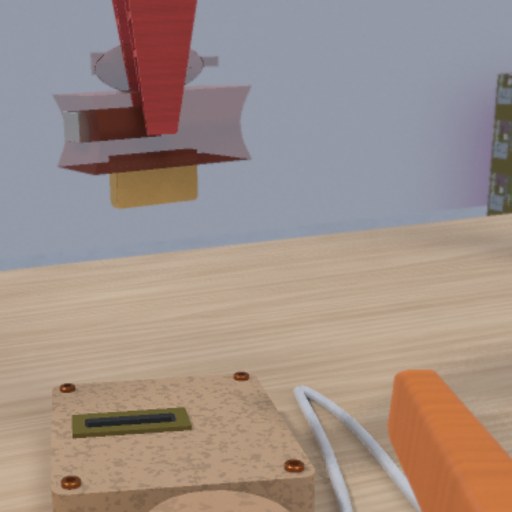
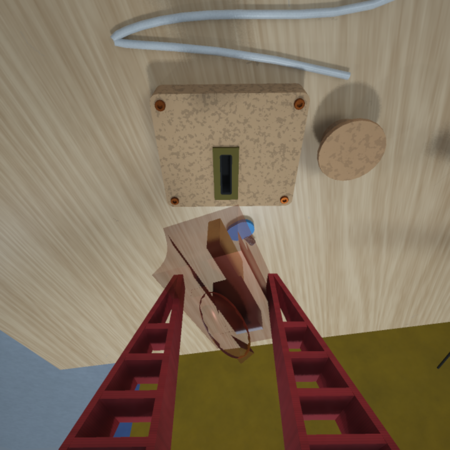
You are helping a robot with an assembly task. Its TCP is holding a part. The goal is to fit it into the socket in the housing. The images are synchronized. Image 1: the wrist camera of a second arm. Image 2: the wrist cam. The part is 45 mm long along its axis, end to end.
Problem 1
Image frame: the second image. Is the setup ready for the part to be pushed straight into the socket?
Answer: Not yet. Turn the part 21° clockwise, as seen from its back end. Shift the part 10.1 mm away from the viewer. Then slide it straight in.

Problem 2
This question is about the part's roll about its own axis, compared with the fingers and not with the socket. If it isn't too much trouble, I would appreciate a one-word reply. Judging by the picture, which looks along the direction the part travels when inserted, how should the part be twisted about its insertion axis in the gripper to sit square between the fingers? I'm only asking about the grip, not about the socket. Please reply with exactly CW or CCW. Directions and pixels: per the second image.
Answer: CW

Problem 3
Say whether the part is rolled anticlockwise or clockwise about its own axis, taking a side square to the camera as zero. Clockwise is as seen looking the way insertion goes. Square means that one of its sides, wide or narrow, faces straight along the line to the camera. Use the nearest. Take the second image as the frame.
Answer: anticlockwise
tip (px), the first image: (154,203)
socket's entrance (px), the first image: (130,420)
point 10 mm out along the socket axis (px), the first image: (129,390)
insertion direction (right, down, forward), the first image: [0.05, 0.96, 0.29]
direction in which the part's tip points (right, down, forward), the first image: [0.05, 0.96, 0.29]
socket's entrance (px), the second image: (226,175)
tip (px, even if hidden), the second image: (226,241)
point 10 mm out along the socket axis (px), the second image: (226,184)
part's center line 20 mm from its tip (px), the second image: (226,279)
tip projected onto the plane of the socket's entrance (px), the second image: (225,160)
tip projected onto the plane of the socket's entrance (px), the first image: (162,417)

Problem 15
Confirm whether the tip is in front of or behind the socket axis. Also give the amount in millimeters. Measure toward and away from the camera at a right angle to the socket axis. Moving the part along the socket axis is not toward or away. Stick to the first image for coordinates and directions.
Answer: behind, 1.2 mm
